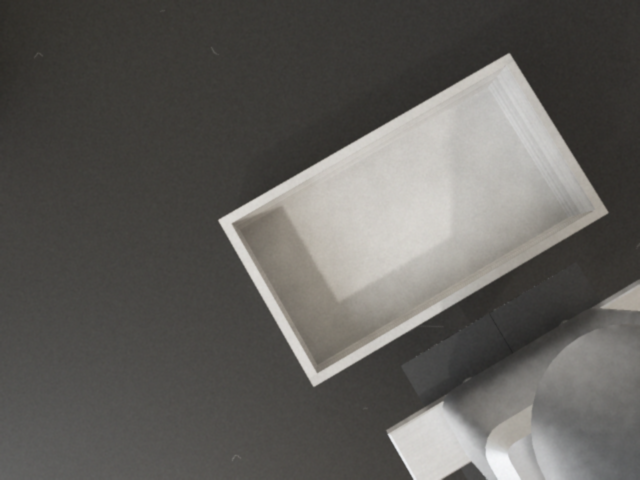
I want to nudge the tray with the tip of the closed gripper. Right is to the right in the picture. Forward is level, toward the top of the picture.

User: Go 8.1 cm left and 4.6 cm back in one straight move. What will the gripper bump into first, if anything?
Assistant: Nothing
